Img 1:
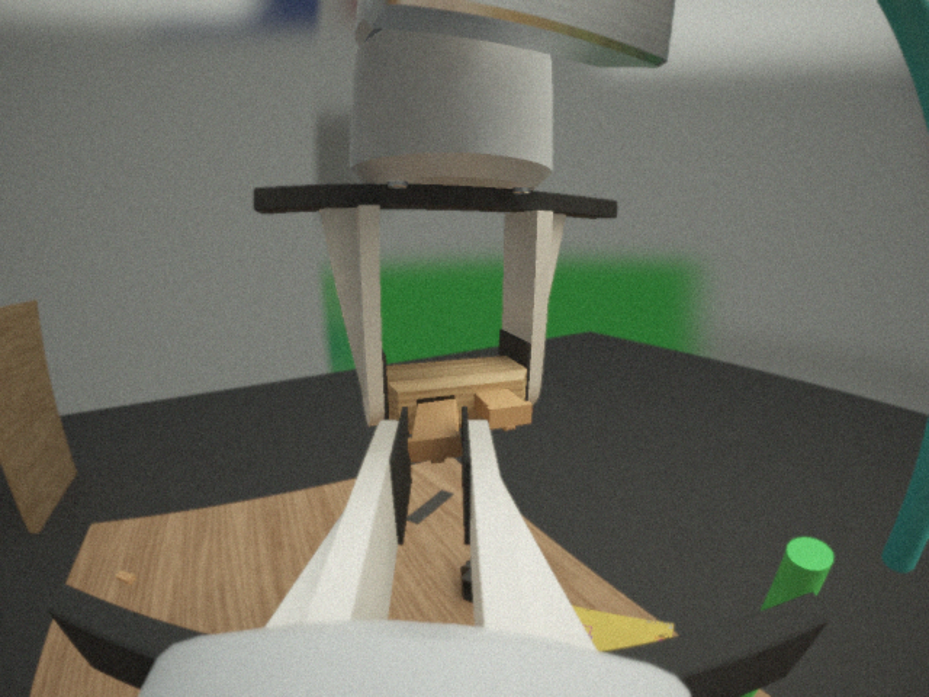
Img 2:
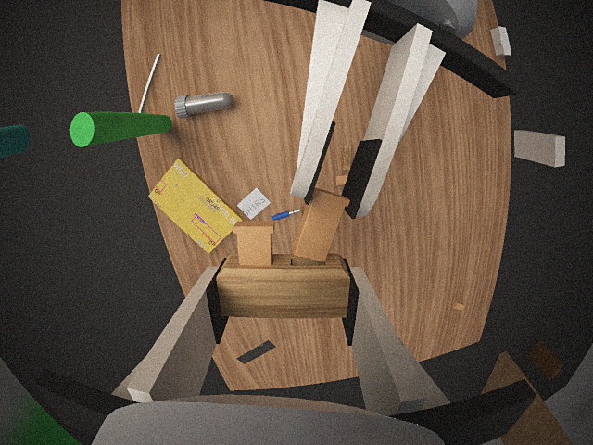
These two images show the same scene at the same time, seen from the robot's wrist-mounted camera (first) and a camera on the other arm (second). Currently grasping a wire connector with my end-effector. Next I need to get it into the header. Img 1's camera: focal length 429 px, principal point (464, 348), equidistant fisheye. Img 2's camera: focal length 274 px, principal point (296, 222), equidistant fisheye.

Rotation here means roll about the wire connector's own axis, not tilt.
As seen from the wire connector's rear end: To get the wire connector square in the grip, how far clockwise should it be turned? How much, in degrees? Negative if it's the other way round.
9
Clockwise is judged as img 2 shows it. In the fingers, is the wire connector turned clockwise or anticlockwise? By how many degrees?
anticlockwise, 9°
